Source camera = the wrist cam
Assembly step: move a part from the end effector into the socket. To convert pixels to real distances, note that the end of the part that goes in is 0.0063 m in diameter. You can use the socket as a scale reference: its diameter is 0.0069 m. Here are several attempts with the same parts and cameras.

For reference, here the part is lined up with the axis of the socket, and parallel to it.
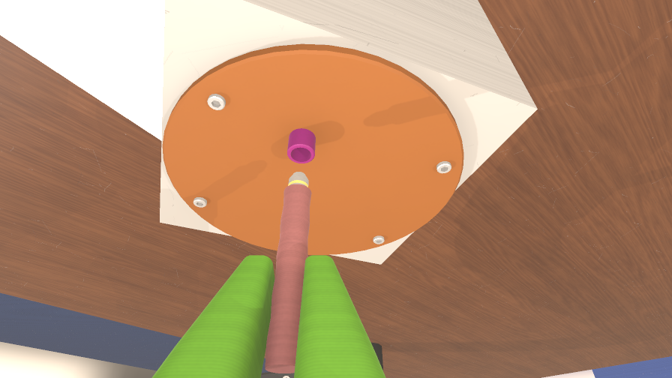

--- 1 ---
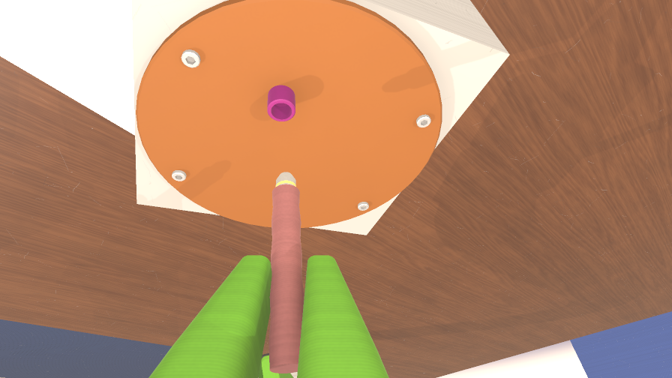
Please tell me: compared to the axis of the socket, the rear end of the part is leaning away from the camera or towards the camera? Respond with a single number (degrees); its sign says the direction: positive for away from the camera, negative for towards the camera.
0.0

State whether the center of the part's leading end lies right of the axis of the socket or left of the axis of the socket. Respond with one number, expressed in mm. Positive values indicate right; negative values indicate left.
+1.3

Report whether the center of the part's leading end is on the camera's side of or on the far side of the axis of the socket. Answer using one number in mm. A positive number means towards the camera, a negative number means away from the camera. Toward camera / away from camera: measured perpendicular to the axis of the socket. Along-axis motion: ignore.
-10.3

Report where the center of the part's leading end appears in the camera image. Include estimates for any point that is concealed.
[285, 176]

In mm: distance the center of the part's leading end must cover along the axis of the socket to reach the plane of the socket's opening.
19.7 mm

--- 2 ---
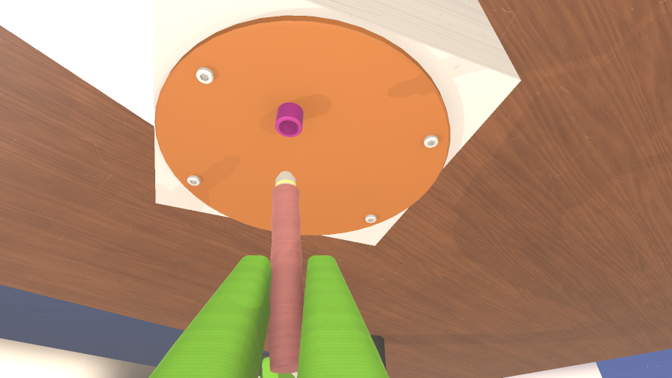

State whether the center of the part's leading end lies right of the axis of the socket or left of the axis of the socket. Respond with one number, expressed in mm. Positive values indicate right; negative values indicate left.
+0.8

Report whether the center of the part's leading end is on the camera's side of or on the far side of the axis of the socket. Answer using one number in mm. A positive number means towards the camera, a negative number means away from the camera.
-3.3

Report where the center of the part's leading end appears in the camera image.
[285, 175]

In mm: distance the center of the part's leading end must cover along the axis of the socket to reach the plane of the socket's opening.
18.7 mm

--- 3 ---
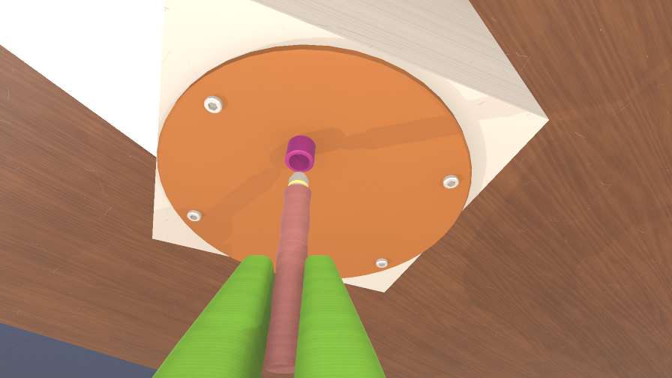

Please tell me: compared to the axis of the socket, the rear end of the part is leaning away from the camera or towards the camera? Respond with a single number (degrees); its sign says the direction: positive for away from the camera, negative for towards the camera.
+5.5

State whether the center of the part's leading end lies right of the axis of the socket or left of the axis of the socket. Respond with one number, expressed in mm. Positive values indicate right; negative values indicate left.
+0.6

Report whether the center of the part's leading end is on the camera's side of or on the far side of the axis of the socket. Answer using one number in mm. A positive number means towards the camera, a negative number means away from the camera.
-3.1

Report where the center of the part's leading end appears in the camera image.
[299, 175]

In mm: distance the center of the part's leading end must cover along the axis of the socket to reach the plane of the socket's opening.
2.9 mm

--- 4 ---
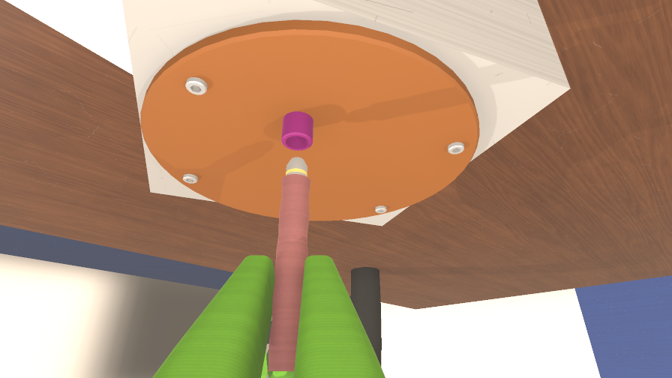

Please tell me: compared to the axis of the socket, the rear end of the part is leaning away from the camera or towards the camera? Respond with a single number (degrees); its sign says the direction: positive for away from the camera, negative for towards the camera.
+0.2

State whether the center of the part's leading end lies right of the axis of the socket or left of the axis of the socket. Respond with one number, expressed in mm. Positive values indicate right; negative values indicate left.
+0.4

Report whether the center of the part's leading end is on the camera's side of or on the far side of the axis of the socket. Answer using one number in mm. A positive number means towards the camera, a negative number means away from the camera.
-3.6

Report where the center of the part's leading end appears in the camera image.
[297, 160]

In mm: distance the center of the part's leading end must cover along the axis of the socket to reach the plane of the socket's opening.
4.0 mm

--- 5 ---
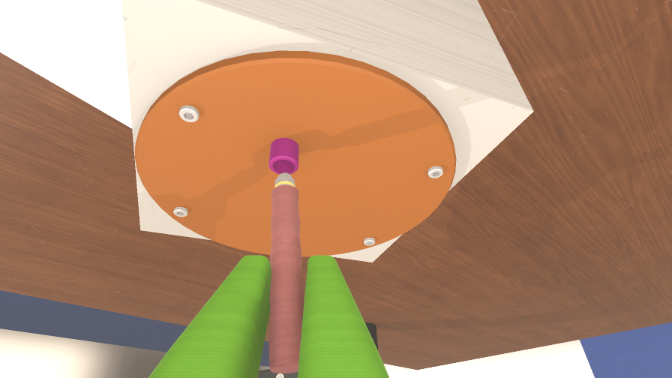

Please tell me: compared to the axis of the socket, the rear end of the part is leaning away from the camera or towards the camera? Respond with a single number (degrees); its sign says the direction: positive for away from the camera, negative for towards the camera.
-4.7

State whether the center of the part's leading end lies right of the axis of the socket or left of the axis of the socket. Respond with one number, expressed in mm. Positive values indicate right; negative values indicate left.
+0.6

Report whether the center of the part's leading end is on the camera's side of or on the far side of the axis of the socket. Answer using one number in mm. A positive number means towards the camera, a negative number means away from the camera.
-3.5

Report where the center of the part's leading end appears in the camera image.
[284, 177]

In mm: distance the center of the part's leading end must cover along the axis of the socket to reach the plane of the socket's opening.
1.4 mm

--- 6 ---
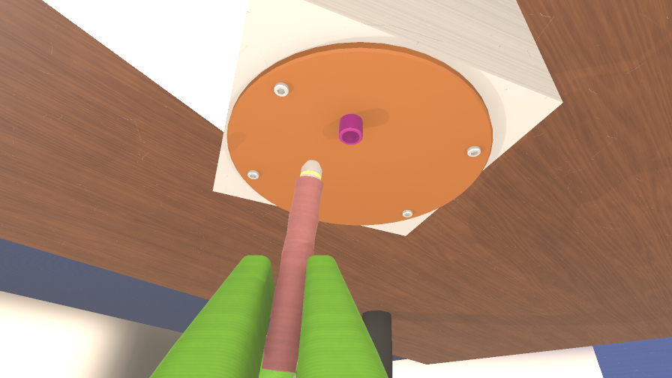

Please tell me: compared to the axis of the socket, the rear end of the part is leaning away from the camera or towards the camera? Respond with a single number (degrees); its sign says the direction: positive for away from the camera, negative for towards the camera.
+6.4

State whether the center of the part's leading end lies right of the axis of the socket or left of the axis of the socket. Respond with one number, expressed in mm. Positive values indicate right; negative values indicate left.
-12.3

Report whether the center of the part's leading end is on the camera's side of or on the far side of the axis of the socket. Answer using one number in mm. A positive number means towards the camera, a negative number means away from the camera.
+16.6

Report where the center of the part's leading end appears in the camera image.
[312, 163]

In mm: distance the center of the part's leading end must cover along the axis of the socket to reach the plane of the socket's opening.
27.6 mm
